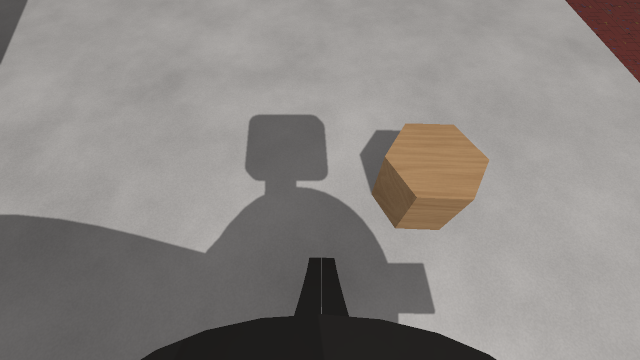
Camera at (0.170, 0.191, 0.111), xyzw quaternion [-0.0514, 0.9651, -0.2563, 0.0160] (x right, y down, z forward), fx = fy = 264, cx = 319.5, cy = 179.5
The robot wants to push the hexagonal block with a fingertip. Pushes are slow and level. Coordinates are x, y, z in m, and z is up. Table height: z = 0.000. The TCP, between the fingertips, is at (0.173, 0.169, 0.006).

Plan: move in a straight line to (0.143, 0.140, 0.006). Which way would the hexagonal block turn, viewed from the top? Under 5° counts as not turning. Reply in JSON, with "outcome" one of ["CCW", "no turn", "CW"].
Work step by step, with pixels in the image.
The push goes from (321, 265) to (396, 205).
In the image, it goes mostly right.
The center of mass is at (422, 179). Projected to the push's height, it's at (416, 189).
The push's line passes through the center of mass.
Pushing right, through the center of mass, slides it with almost no turn.
Answer: {"outcome": "no turn"}
